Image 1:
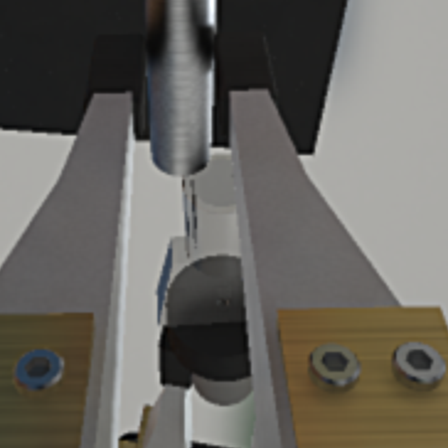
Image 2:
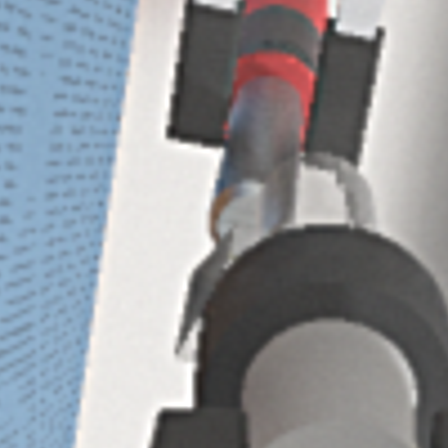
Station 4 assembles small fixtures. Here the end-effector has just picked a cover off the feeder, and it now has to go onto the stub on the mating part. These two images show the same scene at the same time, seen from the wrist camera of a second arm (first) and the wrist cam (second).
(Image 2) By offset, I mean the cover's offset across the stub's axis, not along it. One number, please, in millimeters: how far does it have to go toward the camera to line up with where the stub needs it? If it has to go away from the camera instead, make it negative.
-4.5 mm
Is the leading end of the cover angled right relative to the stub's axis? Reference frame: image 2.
no
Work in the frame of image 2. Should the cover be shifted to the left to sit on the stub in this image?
Yes
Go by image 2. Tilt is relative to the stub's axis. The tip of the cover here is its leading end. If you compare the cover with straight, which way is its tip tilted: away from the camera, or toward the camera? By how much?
Away from the camera, 1.6 degrees
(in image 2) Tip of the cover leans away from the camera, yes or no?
Yes
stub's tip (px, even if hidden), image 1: (180, 158)
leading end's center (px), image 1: (222, 182)
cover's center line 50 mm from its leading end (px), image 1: (223, 305)
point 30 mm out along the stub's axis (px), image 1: (181, 236)
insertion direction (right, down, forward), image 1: [-0.01, -0.70, -0.71]
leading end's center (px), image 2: (316, 212)
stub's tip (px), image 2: (250, 228)
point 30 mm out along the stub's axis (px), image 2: (238, 309)
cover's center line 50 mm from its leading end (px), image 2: (325, 350)
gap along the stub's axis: 2.2 mm
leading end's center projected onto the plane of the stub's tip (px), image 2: (316, 206)
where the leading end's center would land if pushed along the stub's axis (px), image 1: (222, 176)
